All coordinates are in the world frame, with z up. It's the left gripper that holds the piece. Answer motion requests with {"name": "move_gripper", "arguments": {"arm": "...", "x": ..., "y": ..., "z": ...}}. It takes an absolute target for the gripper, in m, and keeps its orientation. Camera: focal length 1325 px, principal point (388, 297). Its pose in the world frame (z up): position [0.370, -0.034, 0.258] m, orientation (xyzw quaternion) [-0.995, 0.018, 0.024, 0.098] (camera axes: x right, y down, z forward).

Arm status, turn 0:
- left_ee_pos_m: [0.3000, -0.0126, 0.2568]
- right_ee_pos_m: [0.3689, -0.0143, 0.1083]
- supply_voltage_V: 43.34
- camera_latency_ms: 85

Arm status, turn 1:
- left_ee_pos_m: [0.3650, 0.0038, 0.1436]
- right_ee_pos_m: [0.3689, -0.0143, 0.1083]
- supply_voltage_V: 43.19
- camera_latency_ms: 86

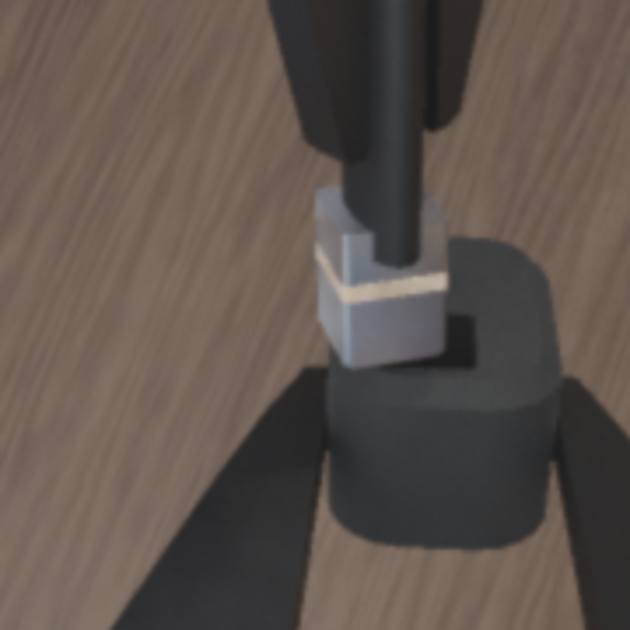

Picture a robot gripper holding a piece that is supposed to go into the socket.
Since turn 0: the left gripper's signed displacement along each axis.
[0.0650, 0.0164, -0.1132]
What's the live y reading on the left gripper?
0.0038 m
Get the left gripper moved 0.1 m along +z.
{"name": "move_gripper", "arguments": {"arm": "left", "x": 0.3650, "y": 0.0038, "z": 0.2436}}
